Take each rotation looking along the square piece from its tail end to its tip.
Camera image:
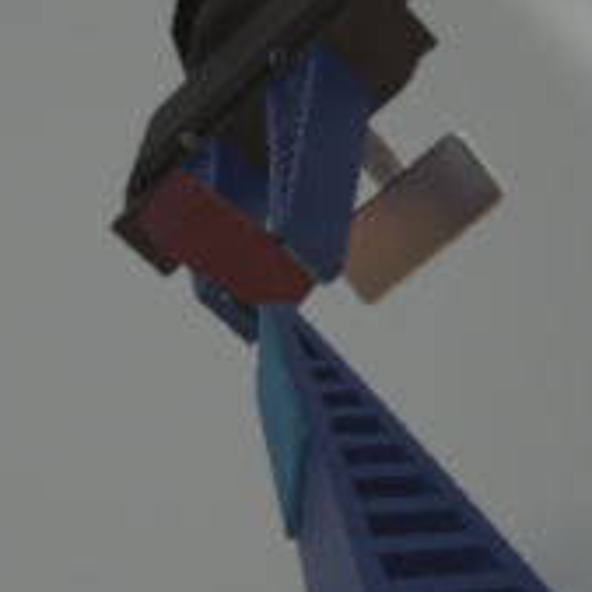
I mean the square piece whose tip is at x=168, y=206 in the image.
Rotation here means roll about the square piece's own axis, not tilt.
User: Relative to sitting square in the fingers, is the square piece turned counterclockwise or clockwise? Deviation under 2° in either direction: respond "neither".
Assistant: clockwise

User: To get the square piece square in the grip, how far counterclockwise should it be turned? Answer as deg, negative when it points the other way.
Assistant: +16.7

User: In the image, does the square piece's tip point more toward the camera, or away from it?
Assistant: toward
